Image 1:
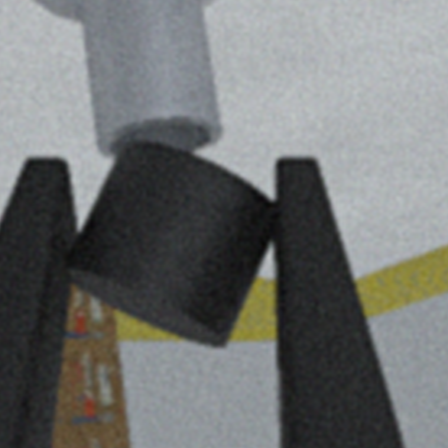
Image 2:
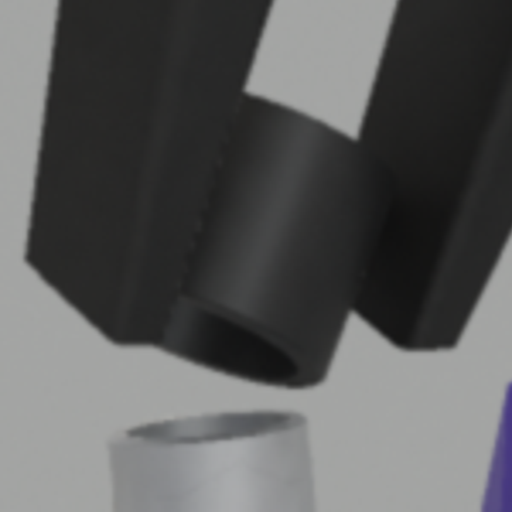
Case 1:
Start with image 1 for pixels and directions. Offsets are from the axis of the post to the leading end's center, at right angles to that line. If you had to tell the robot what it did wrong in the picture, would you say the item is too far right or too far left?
I'd say it's too far right.
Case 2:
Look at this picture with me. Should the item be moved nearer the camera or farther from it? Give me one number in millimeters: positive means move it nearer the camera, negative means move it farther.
-5.4 mm
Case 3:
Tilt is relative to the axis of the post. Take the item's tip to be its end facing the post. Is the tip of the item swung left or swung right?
It's swung right.
